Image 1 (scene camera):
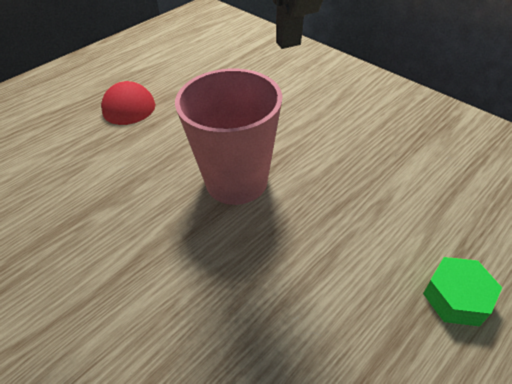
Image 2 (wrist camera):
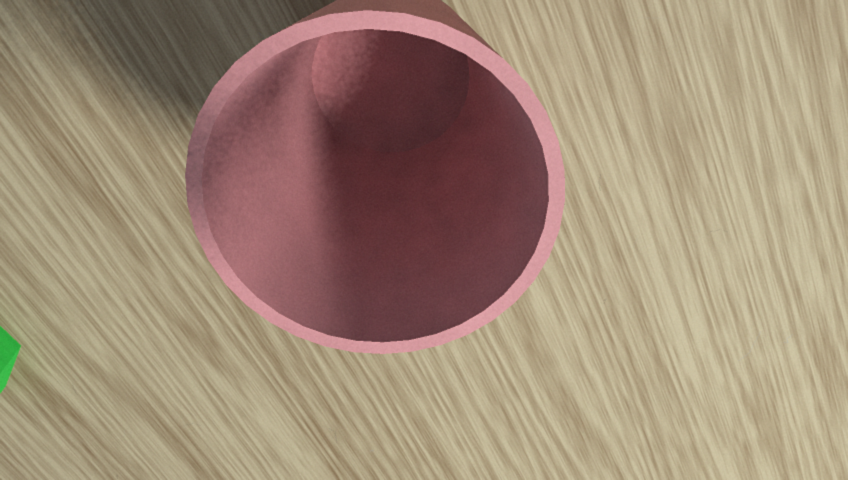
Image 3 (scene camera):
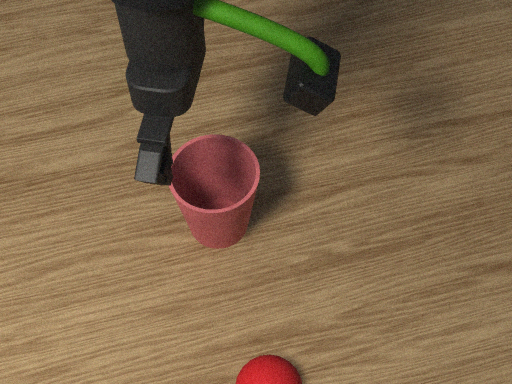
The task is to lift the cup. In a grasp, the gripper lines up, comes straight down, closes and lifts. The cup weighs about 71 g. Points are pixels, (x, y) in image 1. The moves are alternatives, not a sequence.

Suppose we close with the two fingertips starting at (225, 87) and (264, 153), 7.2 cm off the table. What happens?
It's held firmly, and lifts cleanly.

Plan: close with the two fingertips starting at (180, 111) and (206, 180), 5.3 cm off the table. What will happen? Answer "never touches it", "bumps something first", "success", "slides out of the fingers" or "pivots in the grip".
slides out of the fingers

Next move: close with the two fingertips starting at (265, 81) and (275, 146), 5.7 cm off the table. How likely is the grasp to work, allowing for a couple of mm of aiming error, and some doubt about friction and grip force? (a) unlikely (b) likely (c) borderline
a

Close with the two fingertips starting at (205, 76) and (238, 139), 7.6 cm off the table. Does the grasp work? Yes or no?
No

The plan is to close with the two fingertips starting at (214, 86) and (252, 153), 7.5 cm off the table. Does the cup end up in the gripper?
Yes

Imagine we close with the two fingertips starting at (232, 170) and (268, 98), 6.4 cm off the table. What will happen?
It's held firmly, and lifts cleanly.

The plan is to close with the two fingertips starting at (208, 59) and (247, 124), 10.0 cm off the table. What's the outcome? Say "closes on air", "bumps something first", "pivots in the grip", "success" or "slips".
closes on air

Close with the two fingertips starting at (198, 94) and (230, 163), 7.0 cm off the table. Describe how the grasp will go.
It's held firmly, and lifts cleanly.

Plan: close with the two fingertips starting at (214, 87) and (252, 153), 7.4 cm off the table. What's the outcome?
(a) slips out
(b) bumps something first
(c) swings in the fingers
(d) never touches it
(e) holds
e

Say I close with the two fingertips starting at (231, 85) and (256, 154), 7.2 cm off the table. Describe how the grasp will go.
It's held firmly, and lifts cleanly.
